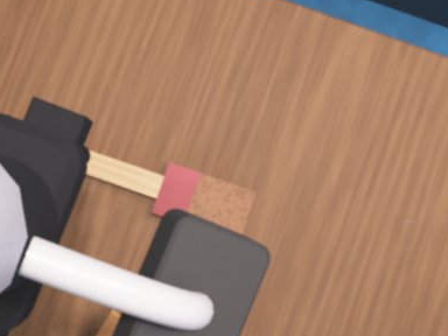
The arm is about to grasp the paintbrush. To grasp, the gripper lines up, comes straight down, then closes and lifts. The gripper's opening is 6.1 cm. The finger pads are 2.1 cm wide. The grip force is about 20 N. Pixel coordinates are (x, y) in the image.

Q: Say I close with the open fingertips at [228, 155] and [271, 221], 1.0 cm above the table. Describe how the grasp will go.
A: It slips out as the fingers close.
